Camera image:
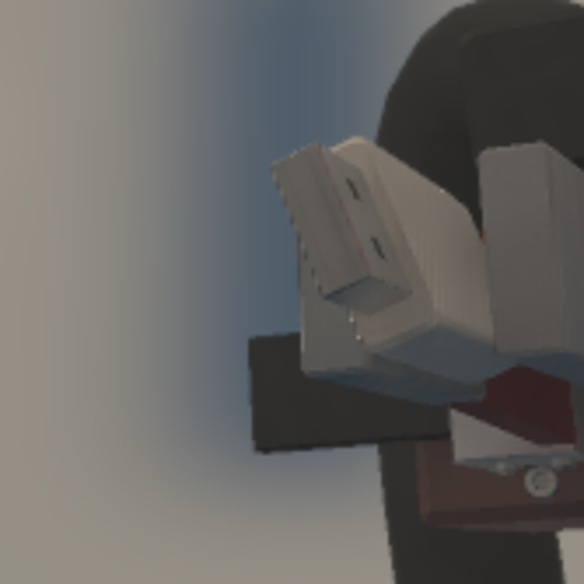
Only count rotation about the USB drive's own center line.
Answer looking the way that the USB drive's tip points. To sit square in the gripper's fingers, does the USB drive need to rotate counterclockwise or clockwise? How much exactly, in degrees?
Counterclockwise, 19°
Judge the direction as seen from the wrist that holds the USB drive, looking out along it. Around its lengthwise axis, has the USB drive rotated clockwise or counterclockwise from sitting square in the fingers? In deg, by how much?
Clockwise, 19°
